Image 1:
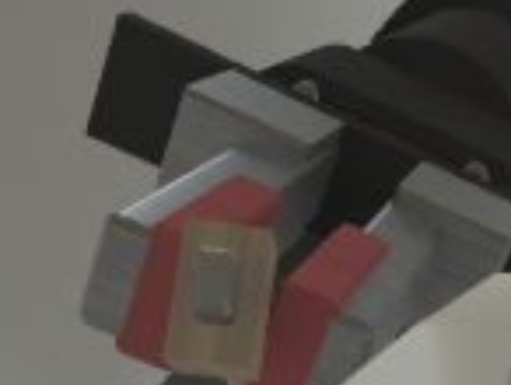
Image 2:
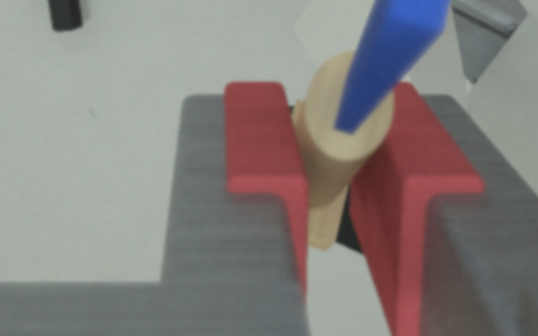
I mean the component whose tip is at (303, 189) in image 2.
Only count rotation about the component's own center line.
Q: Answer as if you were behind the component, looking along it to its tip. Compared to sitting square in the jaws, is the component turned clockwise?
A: yes
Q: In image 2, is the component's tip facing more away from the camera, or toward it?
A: away
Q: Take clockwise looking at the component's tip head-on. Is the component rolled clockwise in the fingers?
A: no
